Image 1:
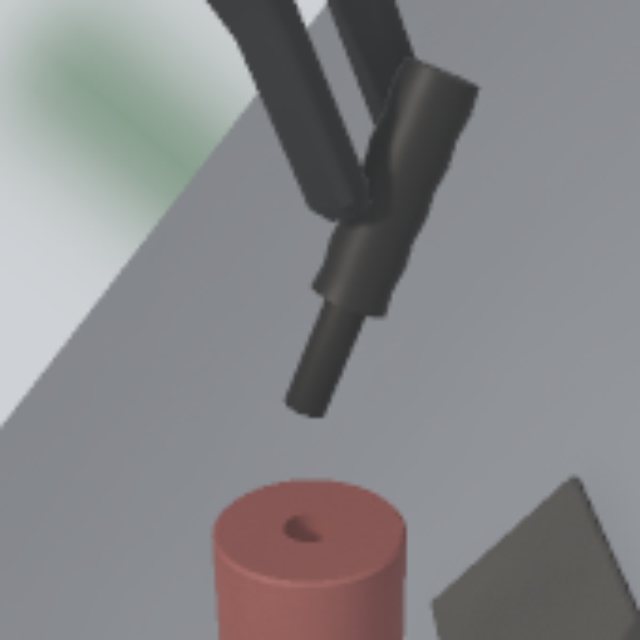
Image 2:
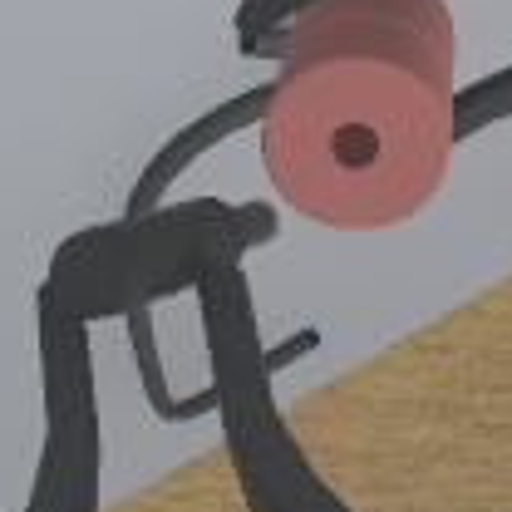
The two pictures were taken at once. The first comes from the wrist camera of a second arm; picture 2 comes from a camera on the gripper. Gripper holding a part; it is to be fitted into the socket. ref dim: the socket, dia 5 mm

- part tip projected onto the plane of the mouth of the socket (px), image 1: (305, 473)
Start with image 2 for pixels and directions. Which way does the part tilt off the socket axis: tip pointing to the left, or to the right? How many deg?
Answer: 21 degrees right
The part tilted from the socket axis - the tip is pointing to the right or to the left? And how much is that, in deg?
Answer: 21 degrees right
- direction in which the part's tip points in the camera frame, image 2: [0.49, -0.12, 0.86]
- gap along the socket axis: 7.5 mm
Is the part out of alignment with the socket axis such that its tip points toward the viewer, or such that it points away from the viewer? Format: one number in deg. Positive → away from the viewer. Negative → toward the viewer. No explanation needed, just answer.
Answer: 12
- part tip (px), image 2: (259, 221)
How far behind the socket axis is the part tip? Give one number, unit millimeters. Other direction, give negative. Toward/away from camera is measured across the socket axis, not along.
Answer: 6.8
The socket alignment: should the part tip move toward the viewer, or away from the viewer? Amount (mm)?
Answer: 6.8 mm toward
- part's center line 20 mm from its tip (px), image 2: (165, 251)
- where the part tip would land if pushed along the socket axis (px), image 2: (267, 190)
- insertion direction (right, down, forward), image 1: [0.03, 0.82, 0.57]
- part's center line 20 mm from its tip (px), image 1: (382, 218)
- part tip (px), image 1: (303, 408)
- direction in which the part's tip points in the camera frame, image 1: [-0.35, 0.84, 0.41]
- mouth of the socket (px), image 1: (308, 527)
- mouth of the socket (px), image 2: (354, 146)
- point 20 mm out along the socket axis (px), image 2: (340, 231)
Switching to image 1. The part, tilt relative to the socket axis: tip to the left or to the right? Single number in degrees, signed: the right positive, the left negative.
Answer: -23
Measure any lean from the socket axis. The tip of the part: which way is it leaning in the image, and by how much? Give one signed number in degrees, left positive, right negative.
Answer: 23°
